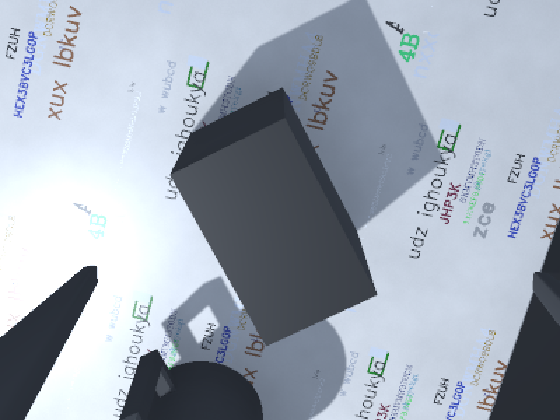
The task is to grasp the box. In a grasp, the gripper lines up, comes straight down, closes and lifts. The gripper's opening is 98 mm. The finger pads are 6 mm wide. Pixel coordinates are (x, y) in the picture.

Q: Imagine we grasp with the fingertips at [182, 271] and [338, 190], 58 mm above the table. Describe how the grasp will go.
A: It's held firmly, and lifts cleanly.
